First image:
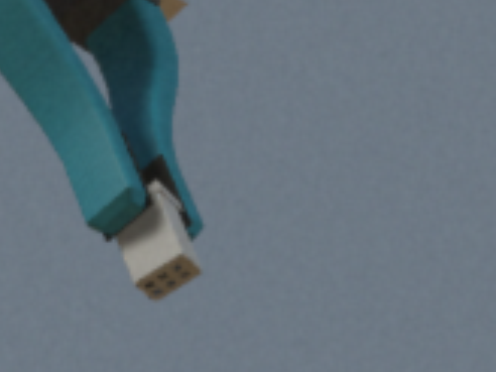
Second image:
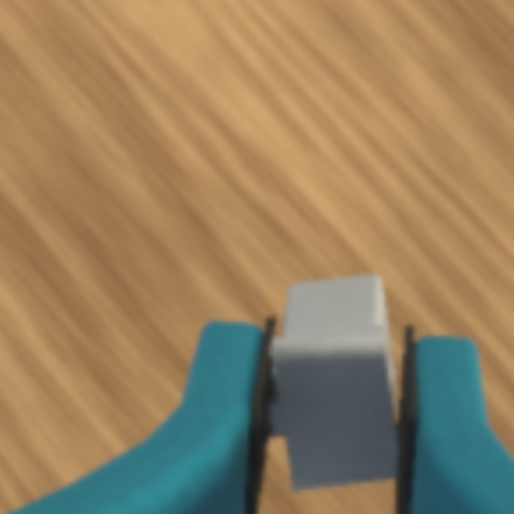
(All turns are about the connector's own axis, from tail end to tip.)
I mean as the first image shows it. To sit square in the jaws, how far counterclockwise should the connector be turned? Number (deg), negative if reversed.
11.6
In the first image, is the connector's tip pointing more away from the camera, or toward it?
Toward
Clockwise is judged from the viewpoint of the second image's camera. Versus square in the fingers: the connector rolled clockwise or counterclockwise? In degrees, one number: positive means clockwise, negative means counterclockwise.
-11.6
